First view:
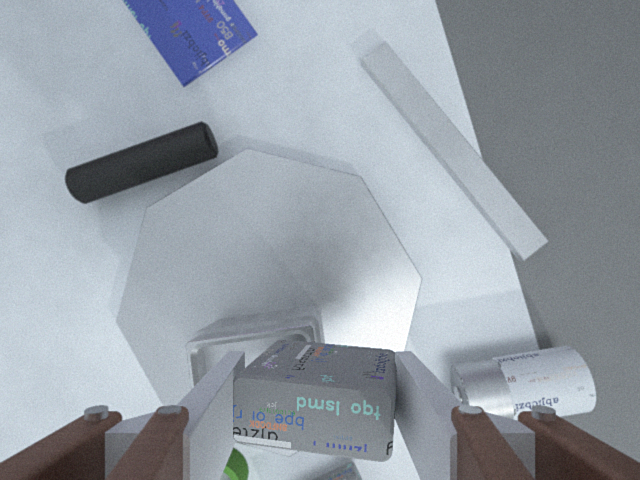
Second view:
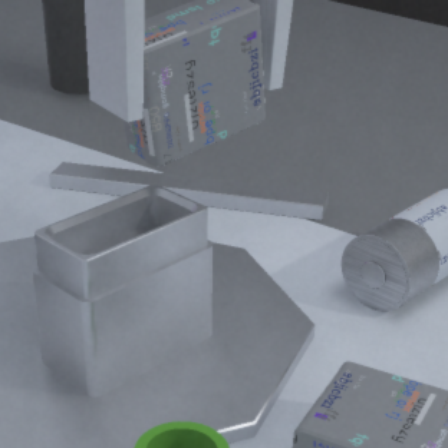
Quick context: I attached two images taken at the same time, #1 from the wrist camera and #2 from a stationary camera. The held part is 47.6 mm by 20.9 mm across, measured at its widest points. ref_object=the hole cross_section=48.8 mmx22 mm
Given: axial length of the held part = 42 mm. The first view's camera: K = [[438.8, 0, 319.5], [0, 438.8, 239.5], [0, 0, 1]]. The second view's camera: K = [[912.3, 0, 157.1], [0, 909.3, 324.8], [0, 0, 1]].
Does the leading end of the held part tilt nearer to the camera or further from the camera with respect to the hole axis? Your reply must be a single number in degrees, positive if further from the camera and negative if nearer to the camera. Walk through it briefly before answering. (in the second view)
If it were straight, the held part would be seen about 69° from end-on
It's seen about 60° from end-on
Its tail end leans 69 - 60 = 9° nearer to the camera, so its leading end points further from the camera
=> 9

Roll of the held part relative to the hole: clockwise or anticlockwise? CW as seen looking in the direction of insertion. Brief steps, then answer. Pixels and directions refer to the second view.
Across its leading end, its midline runs from [141, 157] to [249, 110]
Matched to the hole, that would run from [149, 162] to [242, 106]
So it's rolled about 10° clockwise
=> clockwise

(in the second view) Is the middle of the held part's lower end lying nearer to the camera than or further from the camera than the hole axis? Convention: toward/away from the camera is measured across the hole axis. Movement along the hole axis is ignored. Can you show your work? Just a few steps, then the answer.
The second view: leading end at [197, 133], hole at [122, 219]
The first view: leading end at [333, 370], hole at [252, 366]
Let g be the gap along the axis, d the offset away from the second view's camera, and s the offset to the right in the second view
s ≈ 26.4 mm
In the second view it looks 28.7 mm out along the axis: 0.89 g + 0.45 d - 0.02 s = 28.7
In the first view it looks -16.0 mm out along the axis: 0.3 g - 0.95 d - 0.03 s = -16.0
Solving: g = 21.3 mm, d = 22.7 mm
=> further

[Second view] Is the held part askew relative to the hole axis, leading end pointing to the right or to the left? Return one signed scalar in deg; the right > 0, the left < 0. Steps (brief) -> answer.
Leading end at [197, 133]
30 mm back along its center line: [188, 53]
If it were straight, that would be at [197, 48]
The difference has a component of 9.5 px to the left
At about 3.03 px/mm, that's 9.5 / 3.03 = 3.1 mm
Its tail end leans asin(3.1 / 30) = 6° that way, so its leading end points to the right
=> 6

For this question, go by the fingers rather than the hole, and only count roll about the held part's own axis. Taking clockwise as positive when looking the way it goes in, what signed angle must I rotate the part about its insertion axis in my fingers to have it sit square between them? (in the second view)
-2°

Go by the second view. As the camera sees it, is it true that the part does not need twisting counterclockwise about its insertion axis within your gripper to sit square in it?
No

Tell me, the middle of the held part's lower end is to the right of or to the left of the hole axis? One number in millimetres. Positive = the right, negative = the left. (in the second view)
26.4

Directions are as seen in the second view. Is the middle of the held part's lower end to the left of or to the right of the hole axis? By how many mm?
right, 26.4 mm
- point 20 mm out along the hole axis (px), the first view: [243, 380]
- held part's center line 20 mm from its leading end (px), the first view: [323, 389]
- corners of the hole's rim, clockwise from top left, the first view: [193, 348], [305, 333], [312, 384], [200, 400]
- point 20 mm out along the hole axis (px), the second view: [120, 164]
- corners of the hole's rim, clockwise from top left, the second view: [45, 231], [154, 188], [196, 207], [86, 254]
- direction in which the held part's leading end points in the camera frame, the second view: [0.12, 0.74, 0.66]
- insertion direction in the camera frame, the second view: [0.02, 0.84, 0.55]
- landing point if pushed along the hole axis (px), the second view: [196, 189]
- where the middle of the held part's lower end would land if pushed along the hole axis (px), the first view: [333, 357]

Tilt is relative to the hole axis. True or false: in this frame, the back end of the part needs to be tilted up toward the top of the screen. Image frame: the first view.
True

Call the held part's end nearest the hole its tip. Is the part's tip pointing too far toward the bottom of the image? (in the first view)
No

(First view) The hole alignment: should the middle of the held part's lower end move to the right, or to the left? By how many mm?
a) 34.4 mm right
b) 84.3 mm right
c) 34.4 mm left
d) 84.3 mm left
c

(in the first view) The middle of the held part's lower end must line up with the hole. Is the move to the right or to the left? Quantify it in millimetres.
left, 34.4 mm

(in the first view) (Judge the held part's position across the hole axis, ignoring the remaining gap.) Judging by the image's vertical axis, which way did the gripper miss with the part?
Up

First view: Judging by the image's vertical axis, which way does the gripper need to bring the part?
Down
